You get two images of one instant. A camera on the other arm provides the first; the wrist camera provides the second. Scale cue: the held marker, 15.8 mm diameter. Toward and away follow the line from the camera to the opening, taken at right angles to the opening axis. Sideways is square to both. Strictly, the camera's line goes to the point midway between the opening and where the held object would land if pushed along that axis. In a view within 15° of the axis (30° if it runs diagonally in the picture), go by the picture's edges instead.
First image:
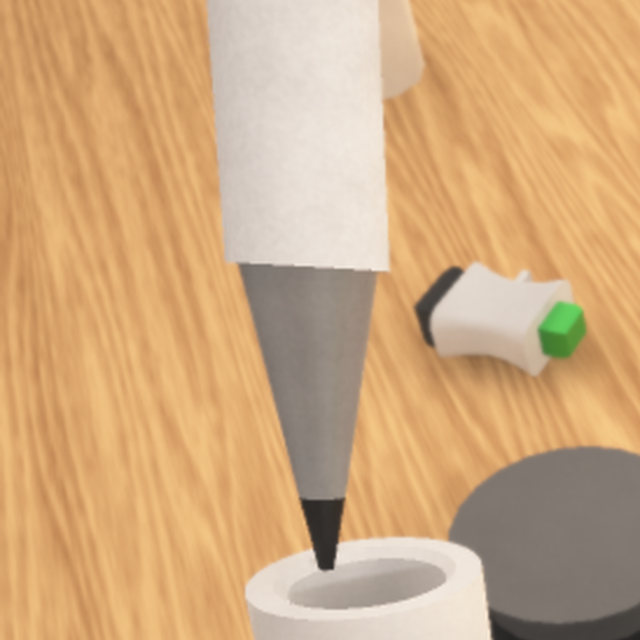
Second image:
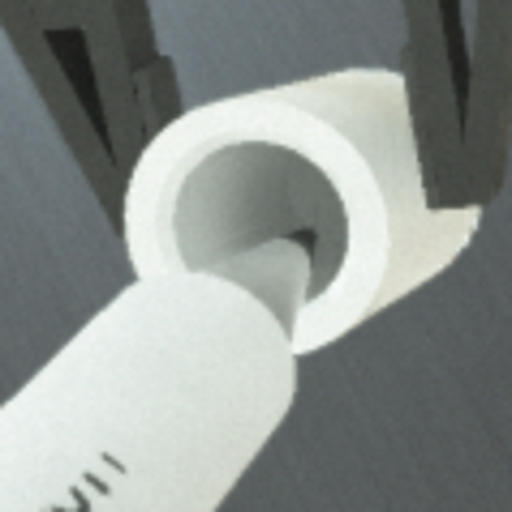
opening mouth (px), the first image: [366, 575]
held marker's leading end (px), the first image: [326, 569]
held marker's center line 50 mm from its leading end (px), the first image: [299, 96]
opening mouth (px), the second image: [257, 230]
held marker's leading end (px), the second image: [309, 235]
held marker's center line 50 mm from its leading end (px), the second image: [122, 447]
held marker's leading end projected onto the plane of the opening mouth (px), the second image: [310, 234]
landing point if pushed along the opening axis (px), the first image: [326, 571]
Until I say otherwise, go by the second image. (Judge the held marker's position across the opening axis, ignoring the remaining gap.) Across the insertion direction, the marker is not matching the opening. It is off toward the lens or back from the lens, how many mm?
Toward the lens, 4 mm.
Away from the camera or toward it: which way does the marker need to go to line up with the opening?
away
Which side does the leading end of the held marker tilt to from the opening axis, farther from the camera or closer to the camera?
closer
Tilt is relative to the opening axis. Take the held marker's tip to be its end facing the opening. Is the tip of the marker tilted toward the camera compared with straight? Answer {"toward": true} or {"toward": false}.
{"toward": true}
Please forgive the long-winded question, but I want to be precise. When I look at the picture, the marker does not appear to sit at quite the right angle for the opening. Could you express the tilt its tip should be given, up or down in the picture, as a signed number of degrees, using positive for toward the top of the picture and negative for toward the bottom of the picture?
-9.6°
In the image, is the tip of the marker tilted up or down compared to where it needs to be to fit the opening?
up
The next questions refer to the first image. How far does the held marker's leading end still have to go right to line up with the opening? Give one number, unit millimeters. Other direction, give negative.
4
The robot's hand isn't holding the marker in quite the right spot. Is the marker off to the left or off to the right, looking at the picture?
It's off to the left.
